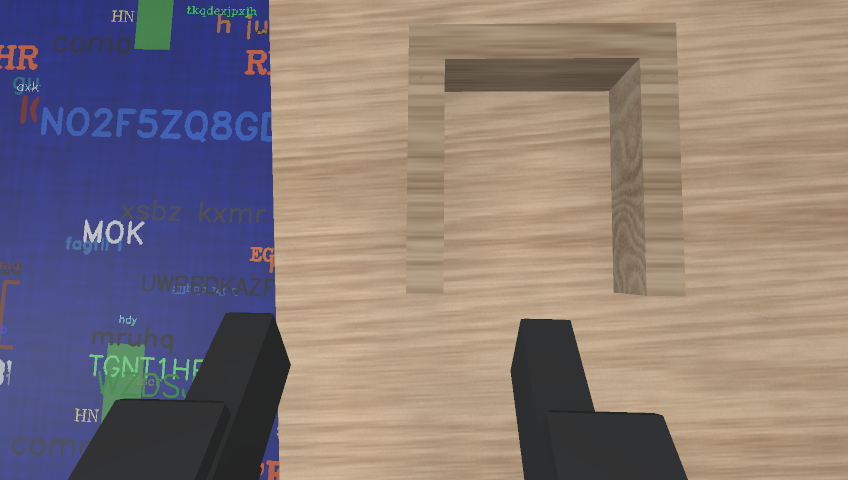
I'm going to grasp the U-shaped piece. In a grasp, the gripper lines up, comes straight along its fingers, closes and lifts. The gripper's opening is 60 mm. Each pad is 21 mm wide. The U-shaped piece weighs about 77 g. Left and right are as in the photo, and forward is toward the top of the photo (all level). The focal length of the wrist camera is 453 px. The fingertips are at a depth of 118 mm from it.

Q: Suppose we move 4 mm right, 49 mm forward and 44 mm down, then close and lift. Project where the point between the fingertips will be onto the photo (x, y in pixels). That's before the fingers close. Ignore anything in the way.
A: (419, 186)

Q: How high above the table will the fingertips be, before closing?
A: 39 mm

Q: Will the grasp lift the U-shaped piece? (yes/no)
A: no

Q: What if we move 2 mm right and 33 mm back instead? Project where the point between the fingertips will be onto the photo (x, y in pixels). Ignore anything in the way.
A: (404, 470)

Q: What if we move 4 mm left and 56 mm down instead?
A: (401, 318)

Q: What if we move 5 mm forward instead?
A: (398, 318)

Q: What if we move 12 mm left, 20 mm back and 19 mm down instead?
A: (363, 399)

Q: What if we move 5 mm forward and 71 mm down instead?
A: (413, 303)
